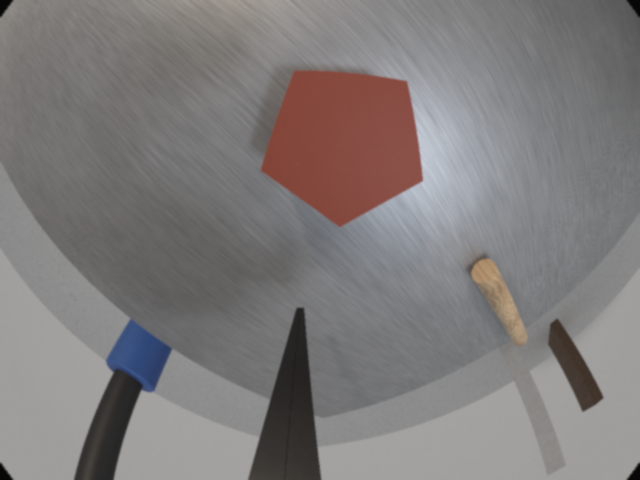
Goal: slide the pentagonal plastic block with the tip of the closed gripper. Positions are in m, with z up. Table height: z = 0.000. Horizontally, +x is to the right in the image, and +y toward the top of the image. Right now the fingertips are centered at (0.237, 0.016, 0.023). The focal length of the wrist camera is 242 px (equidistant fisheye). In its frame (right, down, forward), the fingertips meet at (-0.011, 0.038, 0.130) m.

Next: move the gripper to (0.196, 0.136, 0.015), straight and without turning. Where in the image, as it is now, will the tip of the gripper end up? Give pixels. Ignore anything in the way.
(196, 73)

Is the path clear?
Yes.

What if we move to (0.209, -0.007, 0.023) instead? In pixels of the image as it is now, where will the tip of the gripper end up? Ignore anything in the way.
(258, 330)
